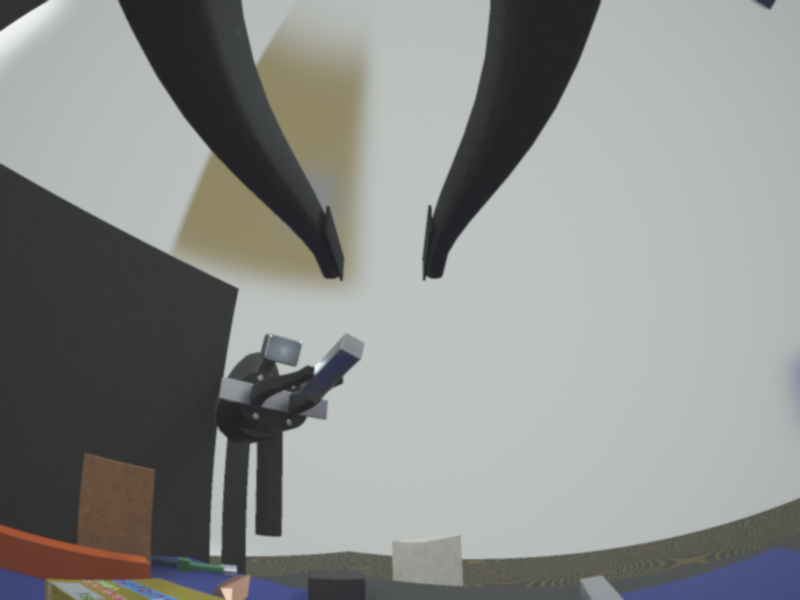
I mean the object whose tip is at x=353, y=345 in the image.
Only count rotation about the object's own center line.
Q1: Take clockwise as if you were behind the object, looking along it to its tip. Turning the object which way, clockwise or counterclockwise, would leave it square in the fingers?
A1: clockwise
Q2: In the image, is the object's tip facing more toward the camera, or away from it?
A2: toward
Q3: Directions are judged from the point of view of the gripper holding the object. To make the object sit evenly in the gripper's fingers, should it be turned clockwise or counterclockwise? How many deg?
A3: 17° clockwise
